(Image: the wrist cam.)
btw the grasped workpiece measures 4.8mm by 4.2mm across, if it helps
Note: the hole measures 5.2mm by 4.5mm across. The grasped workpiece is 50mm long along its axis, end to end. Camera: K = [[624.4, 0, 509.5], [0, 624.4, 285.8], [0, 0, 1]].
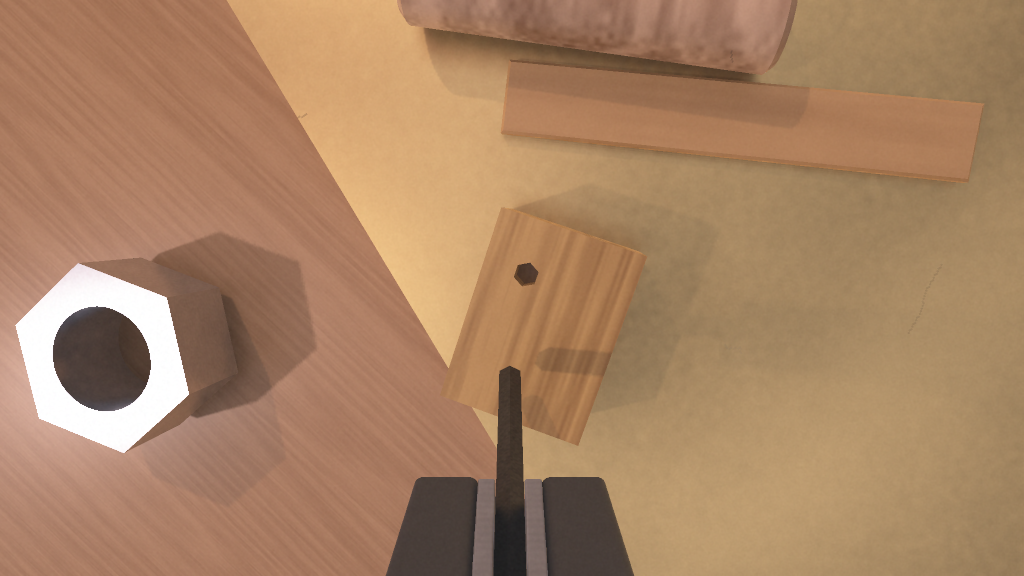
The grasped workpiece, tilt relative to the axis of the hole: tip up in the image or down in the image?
up

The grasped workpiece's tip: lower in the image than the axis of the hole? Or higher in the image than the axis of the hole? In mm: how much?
lower, 19.4 mm

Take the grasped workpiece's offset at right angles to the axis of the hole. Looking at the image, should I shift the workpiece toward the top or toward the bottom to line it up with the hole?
Shift it toward the top of the image.

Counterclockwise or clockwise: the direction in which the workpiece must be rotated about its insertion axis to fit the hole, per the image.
clockwise

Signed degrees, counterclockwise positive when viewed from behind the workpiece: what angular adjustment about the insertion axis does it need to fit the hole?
-17

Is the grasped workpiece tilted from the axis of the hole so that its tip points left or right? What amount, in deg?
left, 7°

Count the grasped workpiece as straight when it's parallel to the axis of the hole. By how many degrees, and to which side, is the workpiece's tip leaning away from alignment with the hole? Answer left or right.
7 degrees, left

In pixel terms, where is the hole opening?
[526, 274]

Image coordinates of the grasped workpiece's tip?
[509, 375]

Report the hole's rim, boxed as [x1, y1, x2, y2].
[514, 262, 538, 286]

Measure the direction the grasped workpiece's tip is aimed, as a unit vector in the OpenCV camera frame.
[0.00, -0.42, 0.91]

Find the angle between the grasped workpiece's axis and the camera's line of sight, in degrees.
33°

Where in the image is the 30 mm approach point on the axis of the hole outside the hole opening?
[508, 291]

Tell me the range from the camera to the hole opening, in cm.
12.8 cm

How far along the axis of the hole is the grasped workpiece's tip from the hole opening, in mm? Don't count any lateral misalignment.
Unclear from nearly end-on: probably 0 to 14 mm. A side view would help.

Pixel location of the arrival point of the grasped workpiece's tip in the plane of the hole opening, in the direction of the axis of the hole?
[513, 366]

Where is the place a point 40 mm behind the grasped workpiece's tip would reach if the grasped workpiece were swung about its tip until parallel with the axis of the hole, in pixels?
[474, 448]
